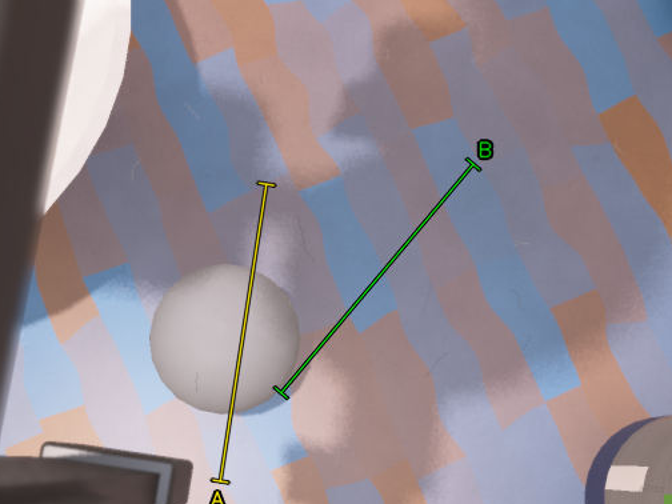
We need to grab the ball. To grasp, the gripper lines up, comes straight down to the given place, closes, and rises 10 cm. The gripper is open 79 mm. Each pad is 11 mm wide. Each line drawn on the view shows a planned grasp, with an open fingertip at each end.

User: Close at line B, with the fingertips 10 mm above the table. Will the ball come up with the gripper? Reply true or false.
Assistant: false
